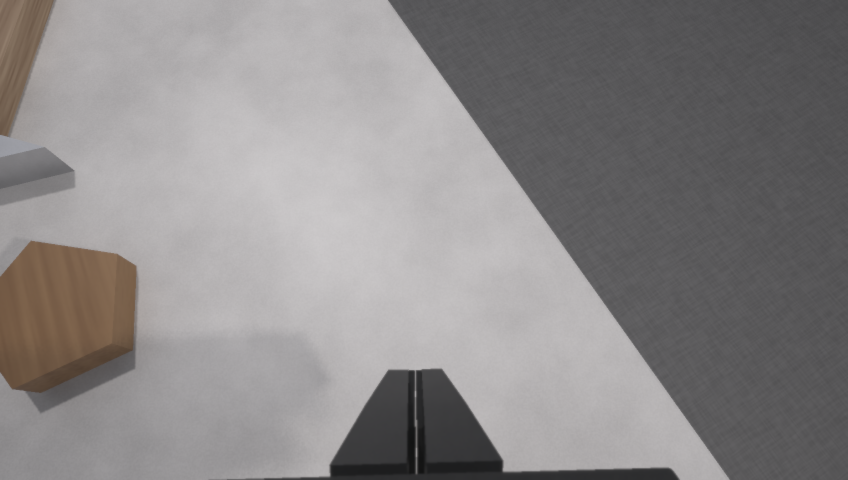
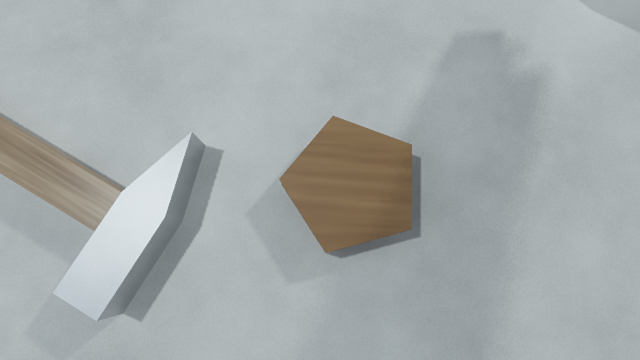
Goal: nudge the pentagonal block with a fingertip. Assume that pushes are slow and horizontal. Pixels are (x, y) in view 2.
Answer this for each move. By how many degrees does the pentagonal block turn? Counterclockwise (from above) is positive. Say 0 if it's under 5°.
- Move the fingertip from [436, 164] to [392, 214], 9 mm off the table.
-26
